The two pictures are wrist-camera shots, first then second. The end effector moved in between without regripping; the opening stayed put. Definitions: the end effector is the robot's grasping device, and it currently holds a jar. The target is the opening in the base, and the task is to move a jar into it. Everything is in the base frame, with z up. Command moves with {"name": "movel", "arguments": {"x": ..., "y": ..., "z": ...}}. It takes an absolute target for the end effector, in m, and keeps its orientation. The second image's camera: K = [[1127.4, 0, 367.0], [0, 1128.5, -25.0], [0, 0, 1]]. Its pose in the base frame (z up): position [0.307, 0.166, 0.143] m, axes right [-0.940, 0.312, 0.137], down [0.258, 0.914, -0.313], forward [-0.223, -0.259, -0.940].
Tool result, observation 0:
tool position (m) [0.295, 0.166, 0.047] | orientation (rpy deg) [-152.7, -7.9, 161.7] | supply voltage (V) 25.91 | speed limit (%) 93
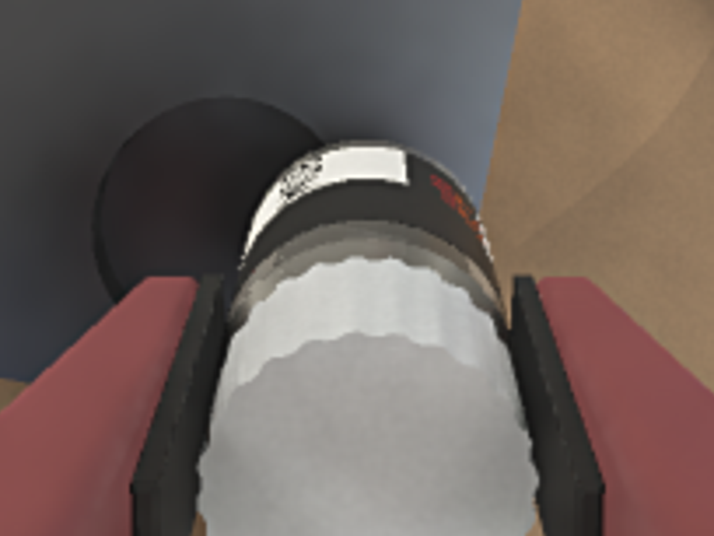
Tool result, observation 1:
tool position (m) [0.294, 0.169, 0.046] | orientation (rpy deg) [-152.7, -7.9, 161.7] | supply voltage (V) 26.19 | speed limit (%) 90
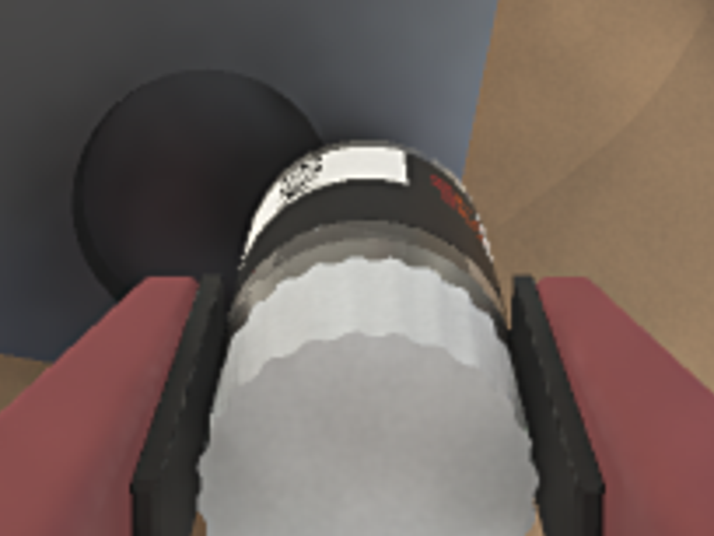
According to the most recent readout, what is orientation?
[-152.7, -7.9, 161.7]
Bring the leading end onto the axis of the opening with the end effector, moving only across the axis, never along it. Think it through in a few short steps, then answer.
Now at [0.294, 0.169, 0.046]
Move by [0.015, -0.009, 0.000]
x: 0.294 + 0.015 = 0.309
y: 0.169 - 0.009 = 0.160
z: 0.046 + 0.000 = 0.046
So: {"name": "movel", "arguments": {"x": 0.309, "y": 0.160, "z": 0.046}}
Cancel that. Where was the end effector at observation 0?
[0.295, 0.166, 0.047]
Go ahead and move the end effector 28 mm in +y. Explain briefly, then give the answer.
Now at [0.294, 0.169, 0.046]
Move by [0.000, 0.028, 0.000]
x: 0.294 + 0.000 = 0.294
y: 0.169 + 0.028 = 0.197
z: 0.046 + 0.000 = 0.046
So: {"name": "movel", "arguments": {"x": 0.294, "y": 0.197, "z": 0.046}}
